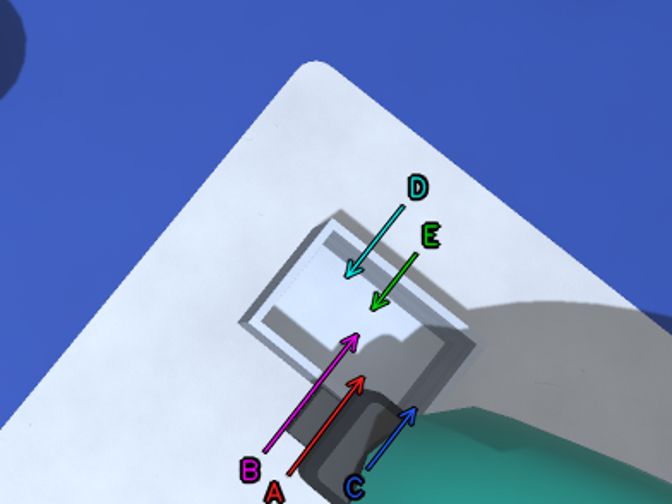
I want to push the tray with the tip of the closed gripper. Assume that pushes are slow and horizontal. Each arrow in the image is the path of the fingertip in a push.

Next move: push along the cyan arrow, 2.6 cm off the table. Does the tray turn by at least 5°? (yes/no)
yes

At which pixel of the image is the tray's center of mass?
[354, 332]

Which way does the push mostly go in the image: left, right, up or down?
down
